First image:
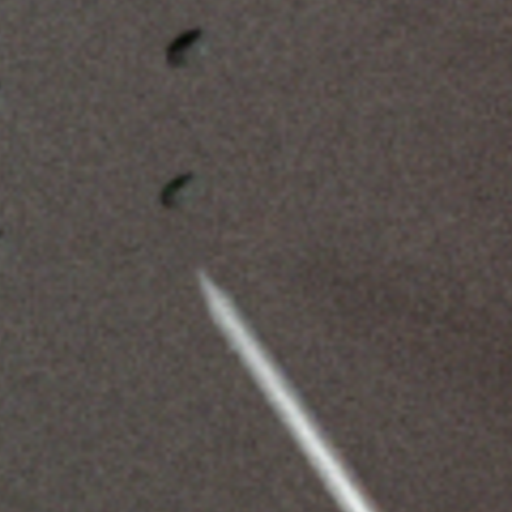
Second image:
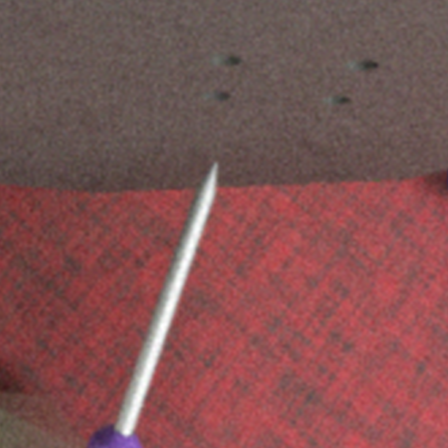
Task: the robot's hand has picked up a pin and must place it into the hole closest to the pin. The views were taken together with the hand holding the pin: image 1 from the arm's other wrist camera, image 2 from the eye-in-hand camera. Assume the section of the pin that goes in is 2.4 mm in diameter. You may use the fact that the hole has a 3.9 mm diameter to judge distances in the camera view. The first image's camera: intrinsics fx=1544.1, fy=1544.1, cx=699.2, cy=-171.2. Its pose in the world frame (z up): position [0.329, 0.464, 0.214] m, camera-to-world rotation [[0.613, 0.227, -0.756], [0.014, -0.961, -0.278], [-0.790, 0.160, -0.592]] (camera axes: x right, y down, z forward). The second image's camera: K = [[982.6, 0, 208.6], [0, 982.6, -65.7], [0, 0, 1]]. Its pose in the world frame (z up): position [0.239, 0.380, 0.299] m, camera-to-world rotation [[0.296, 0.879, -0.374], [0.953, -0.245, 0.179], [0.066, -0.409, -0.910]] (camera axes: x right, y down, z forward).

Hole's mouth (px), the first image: (182, 191)
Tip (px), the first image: (199, 270)
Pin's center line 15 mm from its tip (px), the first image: (305, 424)
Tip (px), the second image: (215, 162)
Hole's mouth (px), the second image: (215, 96)
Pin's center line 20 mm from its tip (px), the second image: (158, 326)
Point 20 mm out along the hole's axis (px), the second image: (213, 260)
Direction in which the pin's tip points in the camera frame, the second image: [0.34, -0.92, 0.20]
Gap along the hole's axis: 8.8 mm
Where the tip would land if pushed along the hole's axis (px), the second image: (216, 92)
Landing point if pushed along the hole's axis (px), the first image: (160, 197)
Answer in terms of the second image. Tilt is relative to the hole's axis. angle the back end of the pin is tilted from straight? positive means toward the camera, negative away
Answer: -12°
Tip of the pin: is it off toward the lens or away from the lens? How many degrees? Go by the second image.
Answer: Toward the lens, 12°
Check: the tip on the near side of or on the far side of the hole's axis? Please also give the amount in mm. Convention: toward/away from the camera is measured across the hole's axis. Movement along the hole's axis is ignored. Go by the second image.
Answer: 1.9 mm to the near side
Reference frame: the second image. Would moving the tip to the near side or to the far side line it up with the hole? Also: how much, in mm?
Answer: 1.9 mm to the far side
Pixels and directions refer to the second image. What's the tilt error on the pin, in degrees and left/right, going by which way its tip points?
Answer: 19° right
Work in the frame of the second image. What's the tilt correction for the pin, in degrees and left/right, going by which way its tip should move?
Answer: 19° left
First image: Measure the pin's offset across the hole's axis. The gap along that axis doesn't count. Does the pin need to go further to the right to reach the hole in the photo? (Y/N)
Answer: Y
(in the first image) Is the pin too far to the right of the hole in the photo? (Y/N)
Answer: N
